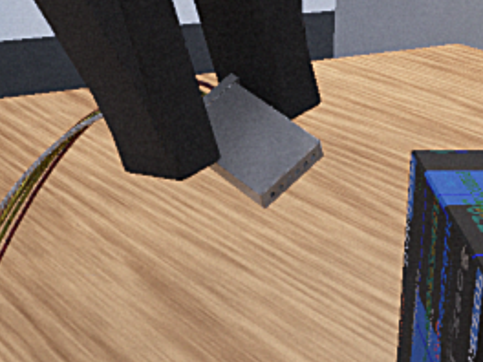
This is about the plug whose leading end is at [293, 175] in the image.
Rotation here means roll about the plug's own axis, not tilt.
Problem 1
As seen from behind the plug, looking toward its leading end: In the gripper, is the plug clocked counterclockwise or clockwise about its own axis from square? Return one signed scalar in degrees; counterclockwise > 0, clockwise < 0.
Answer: -19

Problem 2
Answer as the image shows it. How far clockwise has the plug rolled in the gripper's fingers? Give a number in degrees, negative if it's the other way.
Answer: -19

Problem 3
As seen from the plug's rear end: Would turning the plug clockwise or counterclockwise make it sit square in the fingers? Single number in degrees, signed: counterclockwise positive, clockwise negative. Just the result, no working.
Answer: +19

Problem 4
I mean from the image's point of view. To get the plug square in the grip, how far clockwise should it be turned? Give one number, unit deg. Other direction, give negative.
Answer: +19
